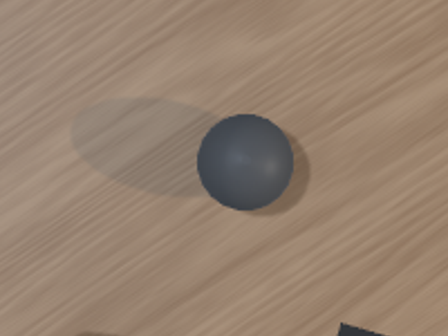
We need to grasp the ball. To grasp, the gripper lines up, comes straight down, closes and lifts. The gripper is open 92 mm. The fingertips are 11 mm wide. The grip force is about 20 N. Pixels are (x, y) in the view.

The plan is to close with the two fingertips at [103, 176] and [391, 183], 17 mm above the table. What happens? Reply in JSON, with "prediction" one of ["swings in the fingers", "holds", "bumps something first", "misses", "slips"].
{"prediction": "holds"}
